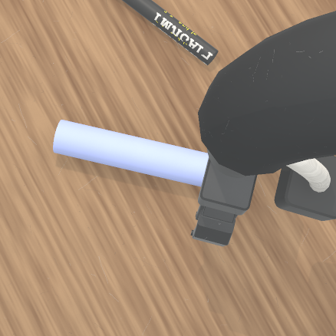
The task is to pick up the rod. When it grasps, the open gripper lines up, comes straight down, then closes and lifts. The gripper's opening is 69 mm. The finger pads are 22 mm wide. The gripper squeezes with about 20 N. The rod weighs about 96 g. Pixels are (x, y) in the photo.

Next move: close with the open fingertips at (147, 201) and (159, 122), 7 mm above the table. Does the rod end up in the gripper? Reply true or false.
true
